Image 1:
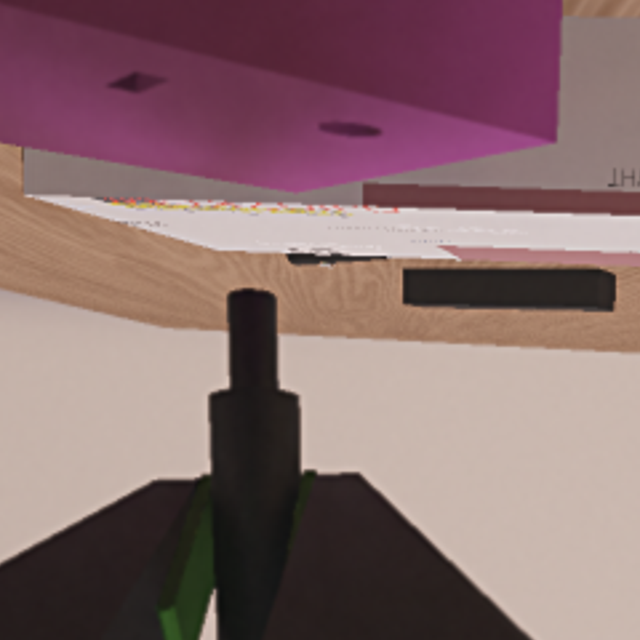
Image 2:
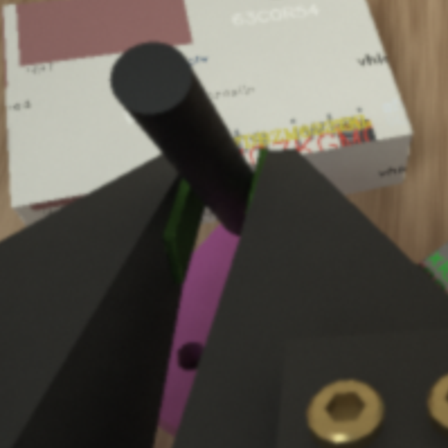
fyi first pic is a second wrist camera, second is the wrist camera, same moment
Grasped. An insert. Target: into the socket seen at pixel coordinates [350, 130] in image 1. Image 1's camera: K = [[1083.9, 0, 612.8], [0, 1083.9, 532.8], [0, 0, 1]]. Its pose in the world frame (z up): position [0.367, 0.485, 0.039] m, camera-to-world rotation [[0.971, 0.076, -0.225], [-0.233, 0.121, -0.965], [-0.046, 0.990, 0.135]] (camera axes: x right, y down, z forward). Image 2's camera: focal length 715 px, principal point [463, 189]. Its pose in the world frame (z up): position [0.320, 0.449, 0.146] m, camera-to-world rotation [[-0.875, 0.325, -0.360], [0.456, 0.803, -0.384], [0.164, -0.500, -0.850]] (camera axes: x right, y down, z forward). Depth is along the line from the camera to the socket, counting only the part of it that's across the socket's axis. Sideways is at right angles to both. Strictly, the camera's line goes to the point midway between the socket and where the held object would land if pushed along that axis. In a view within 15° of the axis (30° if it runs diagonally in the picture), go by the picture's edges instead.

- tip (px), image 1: [251, 295]
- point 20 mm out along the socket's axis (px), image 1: [347, 386]
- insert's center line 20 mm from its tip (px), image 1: [257, 502]
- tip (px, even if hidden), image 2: [255, 225]
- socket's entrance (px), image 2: [191, 356]
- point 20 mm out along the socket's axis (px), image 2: [170, 315]
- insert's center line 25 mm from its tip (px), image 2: [226, 184]
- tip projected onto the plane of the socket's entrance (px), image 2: [261, 254]
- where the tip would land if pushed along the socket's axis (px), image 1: [251, 165]

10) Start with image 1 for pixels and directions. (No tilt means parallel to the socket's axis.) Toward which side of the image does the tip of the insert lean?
Left

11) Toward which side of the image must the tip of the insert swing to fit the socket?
Right

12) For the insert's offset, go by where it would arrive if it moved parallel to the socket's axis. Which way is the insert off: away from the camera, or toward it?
away

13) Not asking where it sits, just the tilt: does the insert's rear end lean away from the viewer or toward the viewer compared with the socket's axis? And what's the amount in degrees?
14° toward

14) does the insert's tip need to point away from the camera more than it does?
no

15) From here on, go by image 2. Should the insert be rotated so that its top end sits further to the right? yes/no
yes

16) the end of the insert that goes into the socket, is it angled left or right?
right
